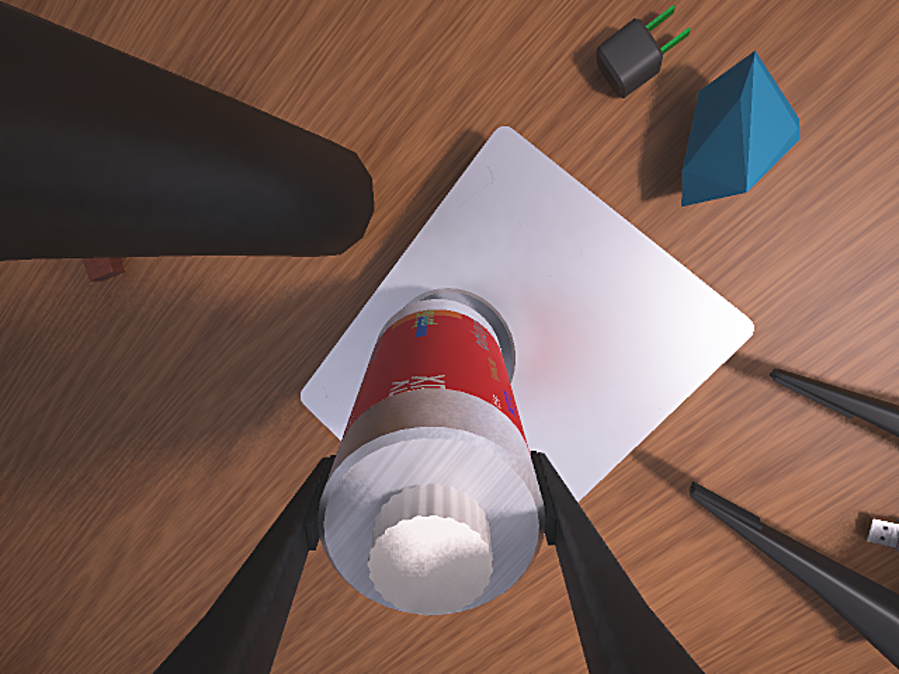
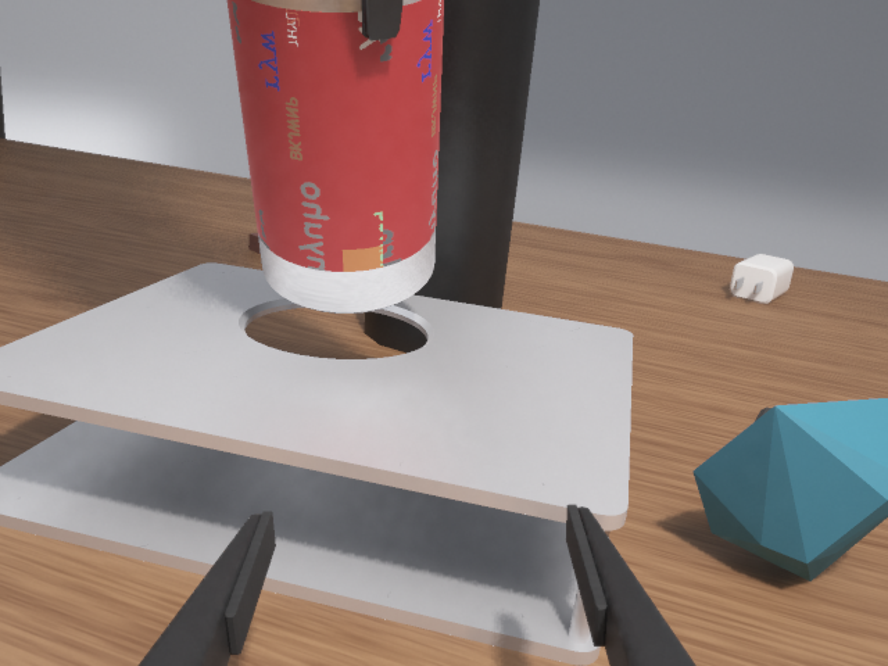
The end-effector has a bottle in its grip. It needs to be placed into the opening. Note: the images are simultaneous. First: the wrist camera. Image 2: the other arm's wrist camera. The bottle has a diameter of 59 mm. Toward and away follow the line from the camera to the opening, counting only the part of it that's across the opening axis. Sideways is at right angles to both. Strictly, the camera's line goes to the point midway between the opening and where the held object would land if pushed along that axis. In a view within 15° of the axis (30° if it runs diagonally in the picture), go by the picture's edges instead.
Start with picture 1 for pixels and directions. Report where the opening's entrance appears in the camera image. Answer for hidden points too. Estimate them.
(448, 355)

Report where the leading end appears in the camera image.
(437, 358)

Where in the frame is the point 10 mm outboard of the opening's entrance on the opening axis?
(442, 359)

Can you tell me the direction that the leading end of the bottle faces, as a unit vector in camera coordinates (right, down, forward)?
[-0.01, -0.33, 0.94]

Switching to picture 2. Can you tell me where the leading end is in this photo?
(349, 264)

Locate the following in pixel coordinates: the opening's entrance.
(338, 324)

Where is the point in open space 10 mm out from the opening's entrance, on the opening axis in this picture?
(339, 297)

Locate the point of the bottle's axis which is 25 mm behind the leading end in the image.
(346, 201)

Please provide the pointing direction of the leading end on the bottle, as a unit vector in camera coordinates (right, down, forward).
[-0.04, 0.77, 0.64]

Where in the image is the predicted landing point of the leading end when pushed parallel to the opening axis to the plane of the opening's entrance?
(345, 325)

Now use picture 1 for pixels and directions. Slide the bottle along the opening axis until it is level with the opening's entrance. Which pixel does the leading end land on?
(451, 351)

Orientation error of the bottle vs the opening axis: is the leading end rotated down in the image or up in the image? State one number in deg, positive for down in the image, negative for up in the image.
-19

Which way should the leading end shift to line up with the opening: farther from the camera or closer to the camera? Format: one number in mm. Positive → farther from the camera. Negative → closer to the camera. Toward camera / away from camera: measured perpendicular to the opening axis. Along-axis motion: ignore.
+2.6

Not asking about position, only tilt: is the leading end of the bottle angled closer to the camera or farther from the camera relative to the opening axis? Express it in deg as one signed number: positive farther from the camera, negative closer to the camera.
+10

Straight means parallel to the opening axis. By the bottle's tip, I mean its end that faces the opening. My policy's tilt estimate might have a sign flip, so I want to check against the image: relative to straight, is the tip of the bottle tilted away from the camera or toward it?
The tip is tilted away from the camera.
